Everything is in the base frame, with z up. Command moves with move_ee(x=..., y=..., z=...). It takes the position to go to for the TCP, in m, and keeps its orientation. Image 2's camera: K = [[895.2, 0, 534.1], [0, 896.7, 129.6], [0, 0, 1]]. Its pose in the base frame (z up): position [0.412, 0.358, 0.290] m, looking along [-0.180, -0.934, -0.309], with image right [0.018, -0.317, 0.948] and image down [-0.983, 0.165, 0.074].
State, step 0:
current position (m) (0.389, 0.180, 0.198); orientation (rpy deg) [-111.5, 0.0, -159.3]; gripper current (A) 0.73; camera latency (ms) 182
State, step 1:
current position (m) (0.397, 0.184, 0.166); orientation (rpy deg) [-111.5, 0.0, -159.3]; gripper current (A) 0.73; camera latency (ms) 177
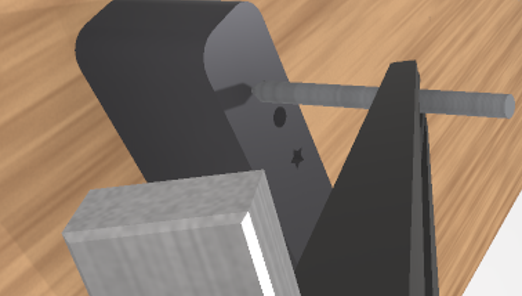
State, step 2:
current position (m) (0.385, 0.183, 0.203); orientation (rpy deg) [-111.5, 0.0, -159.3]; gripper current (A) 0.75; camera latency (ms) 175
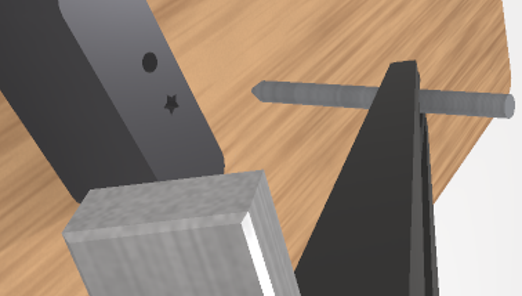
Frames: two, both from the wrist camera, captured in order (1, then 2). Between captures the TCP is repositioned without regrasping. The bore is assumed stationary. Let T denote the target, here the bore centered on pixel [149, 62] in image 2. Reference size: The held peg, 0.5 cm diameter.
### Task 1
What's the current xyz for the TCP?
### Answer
(0.385, 0.183, 0.203)
